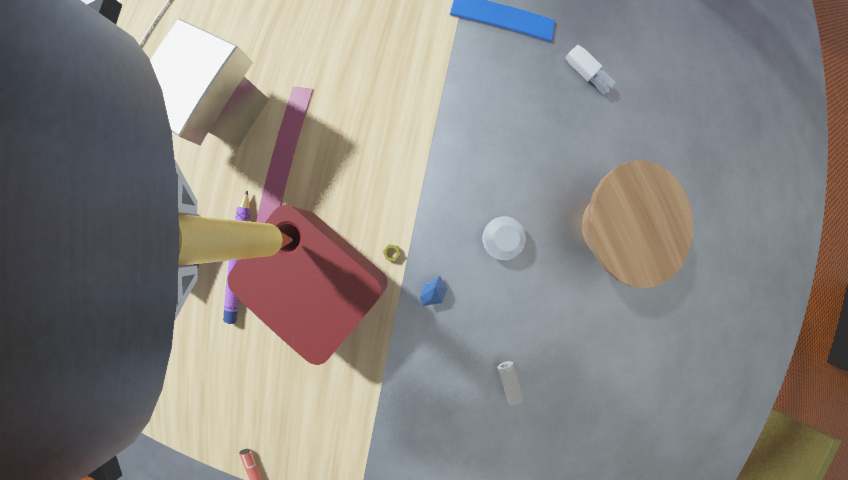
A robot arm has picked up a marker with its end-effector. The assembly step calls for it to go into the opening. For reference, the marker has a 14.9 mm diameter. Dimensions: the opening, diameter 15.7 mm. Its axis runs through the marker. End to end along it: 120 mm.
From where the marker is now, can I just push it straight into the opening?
Not yet. Move the marker 1.1 mm up in the image and 5.3 mm away from the camera. Then slide it straight in.

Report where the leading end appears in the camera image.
[291, 240]

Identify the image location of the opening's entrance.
[286, 237]

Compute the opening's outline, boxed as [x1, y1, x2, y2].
[273, 223, 299, 252]

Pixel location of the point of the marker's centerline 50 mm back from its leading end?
[250, 240]

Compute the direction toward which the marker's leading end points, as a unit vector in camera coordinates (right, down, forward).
[0.00, 0.00, 1.00]

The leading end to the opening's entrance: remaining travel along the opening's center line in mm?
6.2 mm

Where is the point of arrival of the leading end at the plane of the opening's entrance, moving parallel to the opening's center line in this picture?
[295, 240]

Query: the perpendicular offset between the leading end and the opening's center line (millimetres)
5.5 mm
